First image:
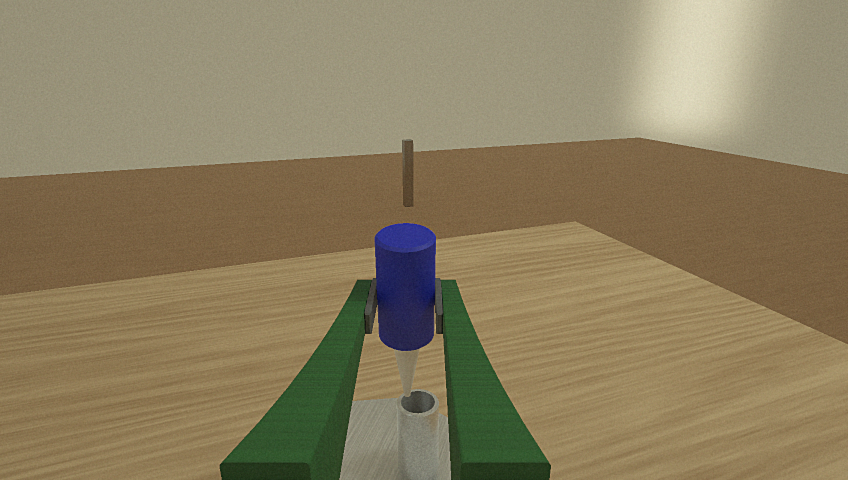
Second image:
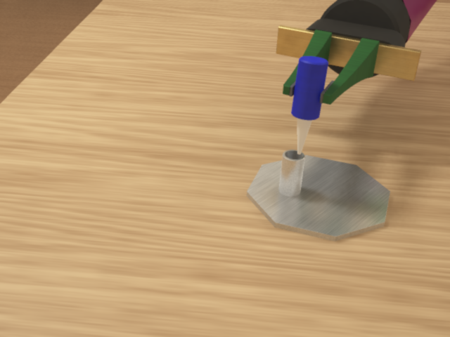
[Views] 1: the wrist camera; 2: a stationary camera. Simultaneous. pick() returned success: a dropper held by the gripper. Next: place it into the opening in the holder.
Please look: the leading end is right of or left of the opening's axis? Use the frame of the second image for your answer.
Right
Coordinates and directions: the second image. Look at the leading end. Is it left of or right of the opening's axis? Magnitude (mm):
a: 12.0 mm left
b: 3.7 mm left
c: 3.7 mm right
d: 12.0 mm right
c
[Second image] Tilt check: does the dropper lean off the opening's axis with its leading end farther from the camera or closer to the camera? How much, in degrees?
7° closer
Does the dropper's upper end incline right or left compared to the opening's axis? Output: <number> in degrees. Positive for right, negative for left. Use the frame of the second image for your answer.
2
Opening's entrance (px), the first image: (417, 401)
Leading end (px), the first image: (407, 394)
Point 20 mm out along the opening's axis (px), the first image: (417, 357)
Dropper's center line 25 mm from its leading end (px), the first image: (406, 344)
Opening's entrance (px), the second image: (293, 154)
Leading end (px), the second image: (299, 153)
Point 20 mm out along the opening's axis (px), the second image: (296, 130)
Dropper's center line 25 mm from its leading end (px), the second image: (304, 121)
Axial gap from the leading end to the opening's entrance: 2.5 mm
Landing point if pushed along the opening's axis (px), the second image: (298, 156)
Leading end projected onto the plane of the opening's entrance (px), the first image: (407, 400)
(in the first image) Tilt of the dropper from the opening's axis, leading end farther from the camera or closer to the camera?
Farther
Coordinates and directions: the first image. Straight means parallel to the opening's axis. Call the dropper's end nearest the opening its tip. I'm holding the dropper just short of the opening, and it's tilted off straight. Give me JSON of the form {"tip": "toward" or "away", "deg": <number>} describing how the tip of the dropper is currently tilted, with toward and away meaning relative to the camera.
{"tip": "away", "deg": 7}
